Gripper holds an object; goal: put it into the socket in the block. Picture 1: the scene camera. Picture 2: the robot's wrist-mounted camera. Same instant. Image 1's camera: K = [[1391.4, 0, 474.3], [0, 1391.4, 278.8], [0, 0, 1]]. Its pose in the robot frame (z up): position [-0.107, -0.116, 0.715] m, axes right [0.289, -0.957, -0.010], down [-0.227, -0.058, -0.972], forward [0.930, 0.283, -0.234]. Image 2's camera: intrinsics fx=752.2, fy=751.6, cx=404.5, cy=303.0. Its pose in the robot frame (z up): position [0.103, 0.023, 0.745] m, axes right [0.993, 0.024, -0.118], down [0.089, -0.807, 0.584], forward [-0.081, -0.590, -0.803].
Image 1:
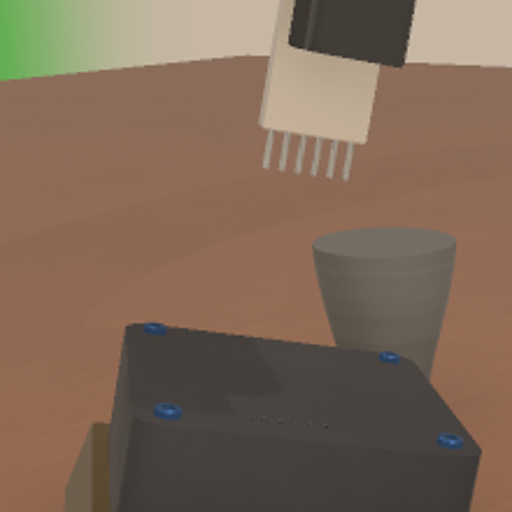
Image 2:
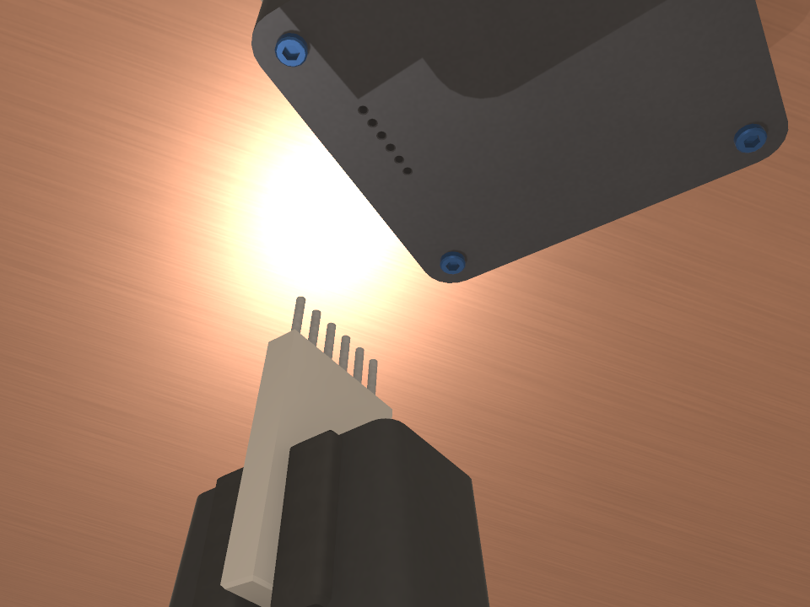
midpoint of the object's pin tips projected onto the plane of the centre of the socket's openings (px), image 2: (358, 126)
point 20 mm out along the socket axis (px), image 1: (308, 303)
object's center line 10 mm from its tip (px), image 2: (330, 405)
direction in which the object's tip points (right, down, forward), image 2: [0.03, -0.73, 0.68]
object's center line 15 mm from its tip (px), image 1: (322, 77)
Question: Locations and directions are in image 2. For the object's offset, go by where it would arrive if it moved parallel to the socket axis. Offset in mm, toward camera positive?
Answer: 2.3 mm
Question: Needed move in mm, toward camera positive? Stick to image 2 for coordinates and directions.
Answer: -2.3 mm
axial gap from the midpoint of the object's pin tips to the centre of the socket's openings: 40.9 mm
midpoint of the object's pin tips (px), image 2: (338, 331)
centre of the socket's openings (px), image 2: (386, 141)
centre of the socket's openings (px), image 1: (287, 422)
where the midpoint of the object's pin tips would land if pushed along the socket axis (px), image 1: (262, 423)
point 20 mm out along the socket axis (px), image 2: (381, 228)
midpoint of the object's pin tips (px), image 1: (305, 173)
